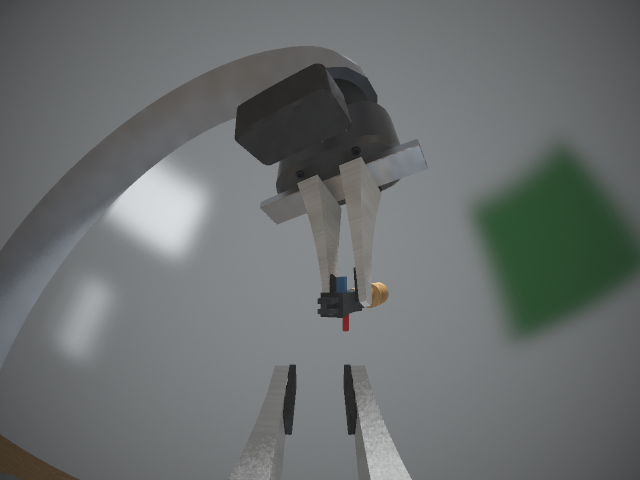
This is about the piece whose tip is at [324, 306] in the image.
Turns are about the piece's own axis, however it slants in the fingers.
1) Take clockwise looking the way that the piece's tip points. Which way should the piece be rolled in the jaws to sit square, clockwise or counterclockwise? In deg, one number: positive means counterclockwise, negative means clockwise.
-14
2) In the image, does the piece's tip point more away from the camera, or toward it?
toward
